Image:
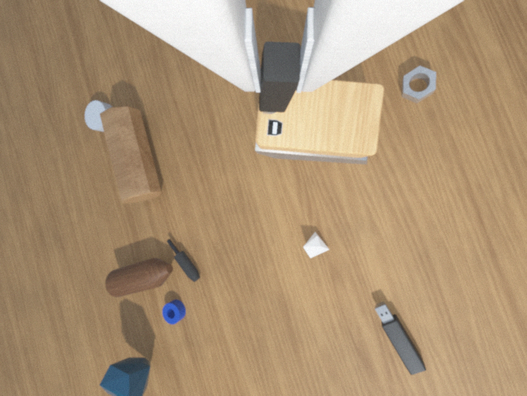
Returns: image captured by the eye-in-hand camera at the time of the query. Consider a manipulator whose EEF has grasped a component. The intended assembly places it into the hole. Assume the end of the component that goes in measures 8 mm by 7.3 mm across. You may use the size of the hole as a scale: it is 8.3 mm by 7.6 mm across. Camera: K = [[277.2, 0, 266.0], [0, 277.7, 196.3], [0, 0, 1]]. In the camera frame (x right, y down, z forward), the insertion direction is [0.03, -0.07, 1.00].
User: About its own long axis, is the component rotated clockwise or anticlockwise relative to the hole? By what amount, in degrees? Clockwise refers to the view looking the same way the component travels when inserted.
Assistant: anticlockwise, 4°
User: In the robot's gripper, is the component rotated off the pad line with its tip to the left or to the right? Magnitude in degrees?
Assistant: left, 5°
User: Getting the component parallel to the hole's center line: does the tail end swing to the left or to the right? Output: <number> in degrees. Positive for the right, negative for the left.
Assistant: -5
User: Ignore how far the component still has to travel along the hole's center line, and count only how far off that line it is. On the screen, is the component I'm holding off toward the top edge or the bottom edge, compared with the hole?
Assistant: top
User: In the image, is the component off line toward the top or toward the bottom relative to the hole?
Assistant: Toward the top
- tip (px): [270, 105]
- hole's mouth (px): [274, 127]
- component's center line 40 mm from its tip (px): [279, 73]
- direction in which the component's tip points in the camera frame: [-0.06, -0.07, 1.00]
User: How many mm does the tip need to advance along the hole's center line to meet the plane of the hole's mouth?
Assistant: Hard to tell from nearly end-on: probably 15 to 32 mm. A look from the side would settle it.
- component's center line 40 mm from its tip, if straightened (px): [268, 73]
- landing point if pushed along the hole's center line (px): [271, 117]
